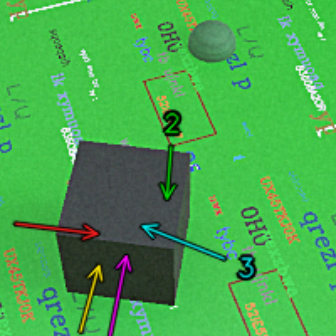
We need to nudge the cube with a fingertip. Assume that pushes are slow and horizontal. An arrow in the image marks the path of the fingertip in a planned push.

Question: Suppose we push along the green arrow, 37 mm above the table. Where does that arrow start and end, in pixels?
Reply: From (171, 146) to (167, 198)

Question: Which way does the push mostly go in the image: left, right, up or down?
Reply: down

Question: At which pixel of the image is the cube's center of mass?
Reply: (127, 223)

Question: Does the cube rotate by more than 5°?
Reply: Yes
